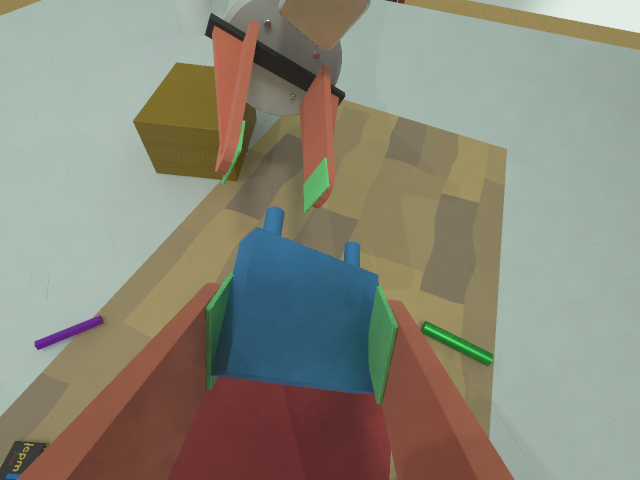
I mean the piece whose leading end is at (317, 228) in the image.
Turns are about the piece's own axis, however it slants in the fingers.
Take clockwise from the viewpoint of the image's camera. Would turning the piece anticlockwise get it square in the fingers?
yes
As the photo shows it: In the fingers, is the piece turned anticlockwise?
no
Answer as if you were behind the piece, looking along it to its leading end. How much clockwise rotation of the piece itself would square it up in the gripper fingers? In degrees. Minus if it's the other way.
-32
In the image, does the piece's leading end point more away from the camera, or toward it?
away
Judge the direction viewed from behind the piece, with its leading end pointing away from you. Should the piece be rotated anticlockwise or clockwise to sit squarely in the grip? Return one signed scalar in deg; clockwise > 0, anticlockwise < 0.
-32
